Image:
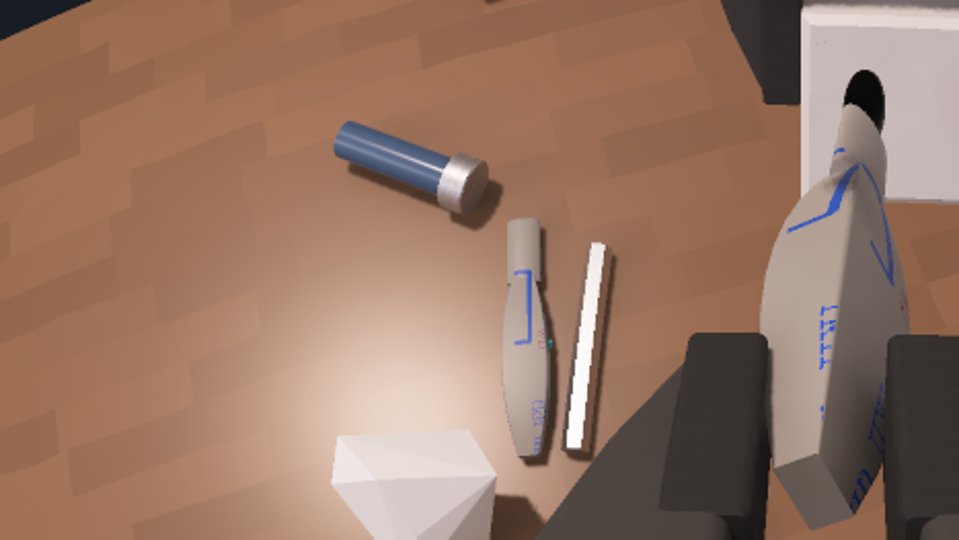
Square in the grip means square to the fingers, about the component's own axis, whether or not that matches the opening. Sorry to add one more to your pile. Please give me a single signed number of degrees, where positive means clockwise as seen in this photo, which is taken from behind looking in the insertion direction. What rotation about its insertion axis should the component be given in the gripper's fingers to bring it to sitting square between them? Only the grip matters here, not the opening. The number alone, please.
26
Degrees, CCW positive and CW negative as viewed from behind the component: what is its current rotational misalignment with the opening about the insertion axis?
27°
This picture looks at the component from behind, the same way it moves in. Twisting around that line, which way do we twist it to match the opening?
Clockwise.
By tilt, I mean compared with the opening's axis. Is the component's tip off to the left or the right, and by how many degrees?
The right, 2°
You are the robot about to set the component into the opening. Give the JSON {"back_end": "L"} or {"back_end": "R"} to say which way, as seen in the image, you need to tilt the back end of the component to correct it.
{"back_end": "R"}
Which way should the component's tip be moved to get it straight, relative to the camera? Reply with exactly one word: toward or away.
toward
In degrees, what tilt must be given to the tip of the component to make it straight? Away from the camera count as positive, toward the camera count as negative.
-2°
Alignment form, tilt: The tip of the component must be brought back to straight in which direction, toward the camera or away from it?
The tip must be brought back 2° toward the camera.
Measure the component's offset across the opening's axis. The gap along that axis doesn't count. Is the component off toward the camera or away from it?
toward
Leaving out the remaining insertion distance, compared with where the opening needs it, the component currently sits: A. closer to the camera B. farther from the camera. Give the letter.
A
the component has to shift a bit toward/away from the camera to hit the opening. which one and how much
away, 3 mm
